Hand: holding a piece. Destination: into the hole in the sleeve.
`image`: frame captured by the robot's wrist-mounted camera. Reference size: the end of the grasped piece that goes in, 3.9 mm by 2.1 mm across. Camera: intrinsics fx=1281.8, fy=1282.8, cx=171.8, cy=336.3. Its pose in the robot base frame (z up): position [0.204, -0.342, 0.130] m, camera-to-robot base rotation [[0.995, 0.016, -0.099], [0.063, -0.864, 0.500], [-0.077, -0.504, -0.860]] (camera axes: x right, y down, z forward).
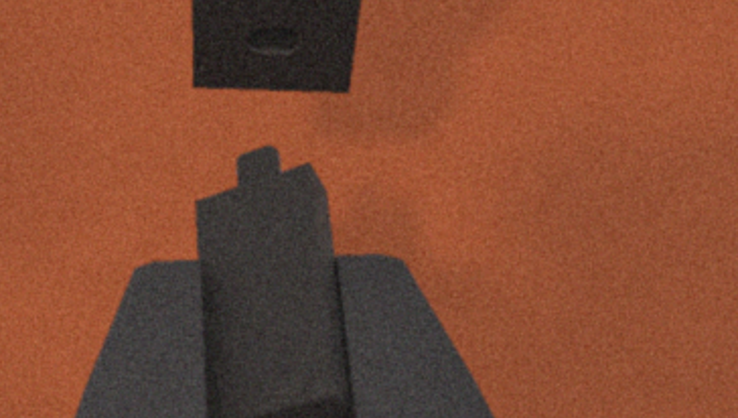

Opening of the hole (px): (273, 40)
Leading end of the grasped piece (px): (257, 156)
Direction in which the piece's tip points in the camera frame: [-0.02, -0.82, 0.57]
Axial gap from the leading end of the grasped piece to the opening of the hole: 8 mm
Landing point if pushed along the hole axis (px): (260, 91)
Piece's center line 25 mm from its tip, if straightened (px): (248, 401)

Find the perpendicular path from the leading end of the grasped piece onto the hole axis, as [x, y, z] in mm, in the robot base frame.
[1.3, 0.3, 6.3]

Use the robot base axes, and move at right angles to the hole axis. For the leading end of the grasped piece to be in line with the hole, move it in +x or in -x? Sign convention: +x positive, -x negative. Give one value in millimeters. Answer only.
1

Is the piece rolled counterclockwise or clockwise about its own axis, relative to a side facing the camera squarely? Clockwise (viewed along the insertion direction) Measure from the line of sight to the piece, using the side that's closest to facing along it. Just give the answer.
Counterclockwise

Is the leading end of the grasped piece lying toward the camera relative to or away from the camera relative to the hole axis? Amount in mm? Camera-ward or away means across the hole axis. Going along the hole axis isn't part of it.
Away, 6 mm

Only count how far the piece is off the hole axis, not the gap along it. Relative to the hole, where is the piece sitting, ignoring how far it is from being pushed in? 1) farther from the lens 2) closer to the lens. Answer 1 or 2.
1

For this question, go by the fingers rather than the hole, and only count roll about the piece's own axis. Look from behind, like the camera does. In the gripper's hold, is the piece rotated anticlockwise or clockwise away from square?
It's rotated anticlockwise by 25 degrees.

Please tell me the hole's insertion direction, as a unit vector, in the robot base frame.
[0.00, 1.00, -0.04]

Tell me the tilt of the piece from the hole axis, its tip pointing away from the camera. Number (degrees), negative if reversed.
2

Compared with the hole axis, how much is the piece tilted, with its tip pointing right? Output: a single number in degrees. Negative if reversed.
-5

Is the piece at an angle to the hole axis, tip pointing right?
No

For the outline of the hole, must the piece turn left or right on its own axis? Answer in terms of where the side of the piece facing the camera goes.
Right

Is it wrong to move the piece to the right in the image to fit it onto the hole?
No

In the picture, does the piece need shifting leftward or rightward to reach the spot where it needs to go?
It needs shifting rightward.
